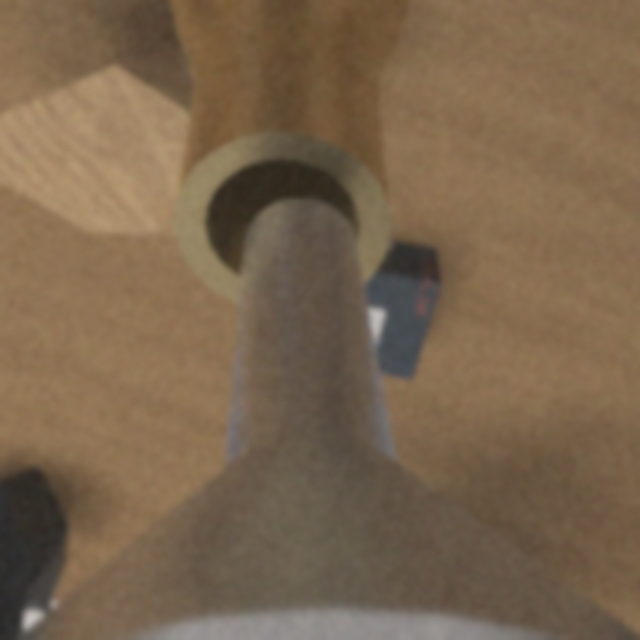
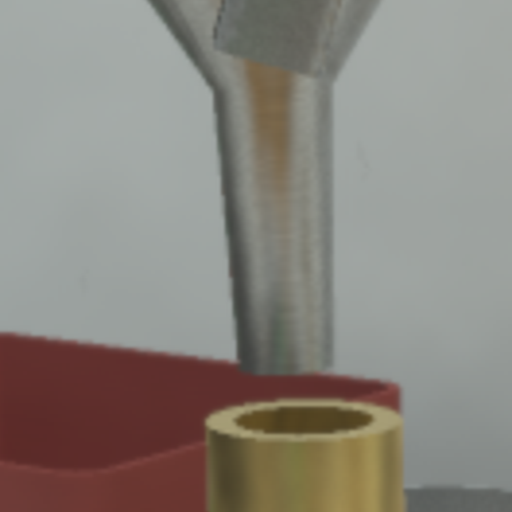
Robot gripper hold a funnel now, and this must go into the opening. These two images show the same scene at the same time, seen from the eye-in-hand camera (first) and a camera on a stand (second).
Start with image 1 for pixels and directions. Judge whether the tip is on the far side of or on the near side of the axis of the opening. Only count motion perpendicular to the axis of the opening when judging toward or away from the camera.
Near side
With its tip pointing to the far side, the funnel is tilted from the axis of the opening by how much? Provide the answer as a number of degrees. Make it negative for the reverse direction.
1
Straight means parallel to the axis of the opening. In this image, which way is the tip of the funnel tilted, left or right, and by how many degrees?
Left, 2 degrees
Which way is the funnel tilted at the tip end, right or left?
Left
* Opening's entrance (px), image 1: (282, 225)
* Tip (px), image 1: (300, 246)
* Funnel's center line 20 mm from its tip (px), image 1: (306, 386)
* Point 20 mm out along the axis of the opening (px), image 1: (277, 358)
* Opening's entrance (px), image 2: (303, 420)
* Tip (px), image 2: (286, 367)
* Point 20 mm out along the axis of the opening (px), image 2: (299, 247)
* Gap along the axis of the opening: 5.8 mm
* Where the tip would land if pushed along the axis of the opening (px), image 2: (287, 417)
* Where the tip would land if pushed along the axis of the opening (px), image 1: (300, 211)
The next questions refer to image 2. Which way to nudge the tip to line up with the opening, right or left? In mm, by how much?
1.8 mm right
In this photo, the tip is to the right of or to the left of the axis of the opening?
Left
